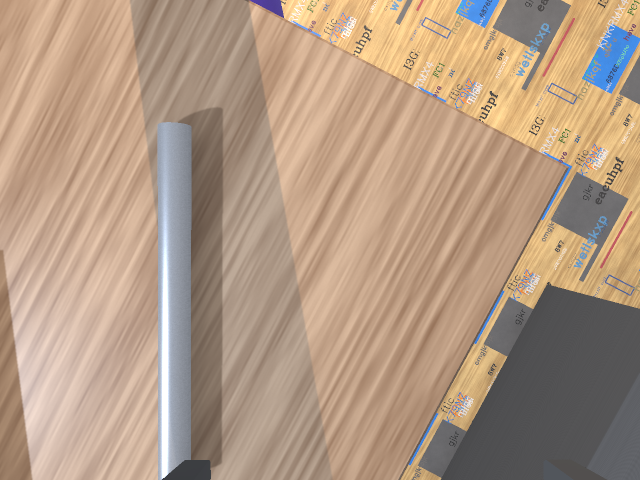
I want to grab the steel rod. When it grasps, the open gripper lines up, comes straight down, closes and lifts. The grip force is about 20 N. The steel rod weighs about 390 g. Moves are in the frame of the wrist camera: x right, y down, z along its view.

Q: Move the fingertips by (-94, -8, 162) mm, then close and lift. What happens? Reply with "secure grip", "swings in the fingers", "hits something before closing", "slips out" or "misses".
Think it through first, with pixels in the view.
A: Open fingertips: (113, 314) and (241, 313)
Their height above the table: 4 mm
Way in: clear.
The fingers overlap it by 14 mm from their tips.
Width at the pads: 17 mm
Once gripped, the pads press on it head-on.
Weight: about 390 g
Center of mass: (174, 305), 5 mm horizontally from the middle of where it's gripped
The pads can hold that.
Answer: secure grip
